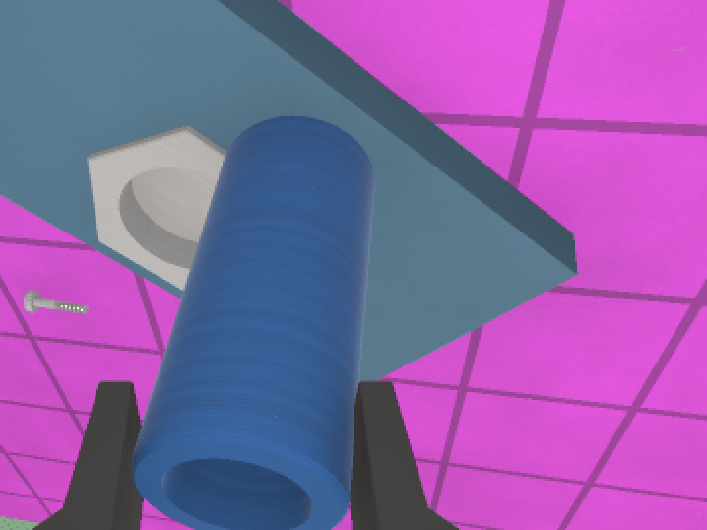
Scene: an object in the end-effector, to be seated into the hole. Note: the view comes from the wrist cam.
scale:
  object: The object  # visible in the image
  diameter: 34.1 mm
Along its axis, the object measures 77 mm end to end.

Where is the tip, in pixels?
(297, 182)

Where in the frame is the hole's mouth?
(185, 222)

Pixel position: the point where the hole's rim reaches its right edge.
(251, 244)

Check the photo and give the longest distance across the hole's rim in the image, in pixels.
140 px

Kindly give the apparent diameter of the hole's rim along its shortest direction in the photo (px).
95 px

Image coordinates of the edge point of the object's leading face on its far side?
(276, 235)

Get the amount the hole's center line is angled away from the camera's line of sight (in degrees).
47°

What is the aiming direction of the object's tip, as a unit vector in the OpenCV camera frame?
[0.17, -0.75, 0.64]

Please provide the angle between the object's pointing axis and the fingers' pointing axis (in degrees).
10°

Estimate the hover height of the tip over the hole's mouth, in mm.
1 mm

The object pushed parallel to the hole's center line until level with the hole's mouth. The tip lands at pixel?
(298, 179)

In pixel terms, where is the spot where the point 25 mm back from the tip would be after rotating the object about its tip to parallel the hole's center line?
(276, 264)

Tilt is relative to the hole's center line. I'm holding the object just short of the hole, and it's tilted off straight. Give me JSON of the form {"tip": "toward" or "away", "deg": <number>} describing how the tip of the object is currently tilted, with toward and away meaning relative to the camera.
{"tip": "away", "deg": 3}

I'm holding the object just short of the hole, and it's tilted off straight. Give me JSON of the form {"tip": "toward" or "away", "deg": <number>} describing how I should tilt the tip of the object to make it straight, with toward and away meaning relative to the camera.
{"tip": "toward", "deg": 3}

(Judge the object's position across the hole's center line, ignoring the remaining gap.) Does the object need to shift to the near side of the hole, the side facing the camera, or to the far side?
far

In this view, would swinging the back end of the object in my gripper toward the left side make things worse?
No

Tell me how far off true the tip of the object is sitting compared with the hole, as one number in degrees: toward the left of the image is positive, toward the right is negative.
2°

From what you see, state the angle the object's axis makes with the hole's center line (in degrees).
3°
